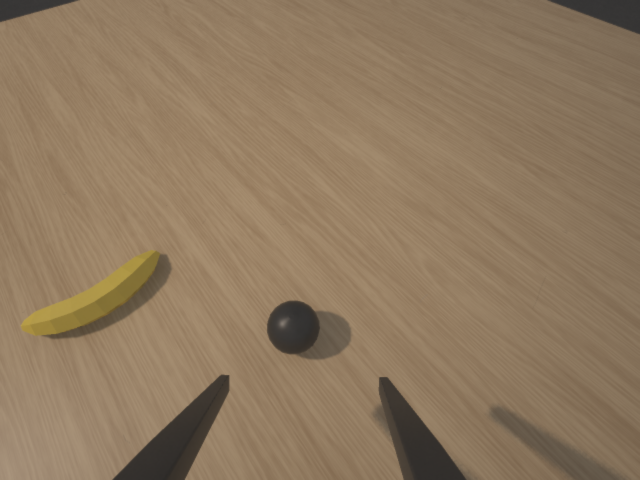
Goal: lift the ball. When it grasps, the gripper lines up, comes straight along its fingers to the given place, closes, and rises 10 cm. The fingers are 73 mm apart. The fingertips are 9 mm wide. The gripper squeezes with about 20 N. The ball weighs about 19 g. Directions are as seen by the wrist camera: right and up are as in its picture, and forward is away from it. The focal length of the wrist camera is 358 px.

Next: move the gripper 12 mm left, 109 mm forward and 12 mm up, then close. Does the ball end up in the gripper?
Yes

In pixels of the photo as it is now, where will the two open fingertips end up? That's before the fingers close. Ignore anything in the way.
[249, 312] and [341, 313]

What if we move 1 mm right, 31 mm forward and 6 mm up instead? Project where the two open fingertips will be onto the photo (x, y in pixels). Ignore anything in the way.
[244, 349] and [370, 351]
